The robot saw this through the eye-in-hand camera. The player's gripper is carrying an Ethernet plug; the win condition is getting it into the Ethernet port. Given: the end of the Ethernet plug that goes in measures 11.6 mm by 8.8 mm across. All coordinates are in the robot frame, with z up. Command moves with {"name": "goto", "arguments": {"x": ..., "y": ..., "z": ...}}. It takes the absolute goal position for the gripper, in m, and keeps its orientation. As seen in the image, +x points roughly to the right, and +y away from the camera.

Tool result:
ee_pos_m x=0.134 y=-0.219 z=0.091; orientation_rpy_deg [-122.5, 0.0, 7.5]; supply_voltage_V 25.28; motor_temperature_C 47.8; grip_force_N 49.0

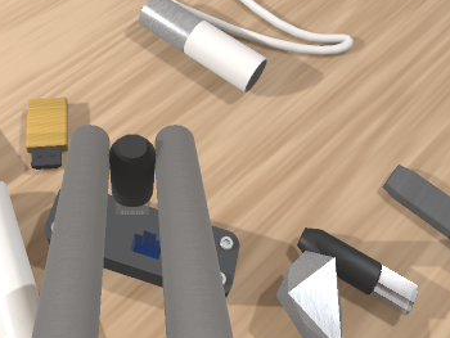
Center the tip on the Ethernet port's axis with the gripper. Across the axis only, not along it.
{"name": "goto", "arguments": {"x": 0.140, "y": -0.220, "z": 0.091}}
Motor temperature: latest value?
47.8 C
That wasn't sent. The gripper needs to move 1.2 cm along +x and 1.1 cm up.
{"name": "goto", "arguments": {"x": 0.146, "y": -0.219, "z": 0.102}}
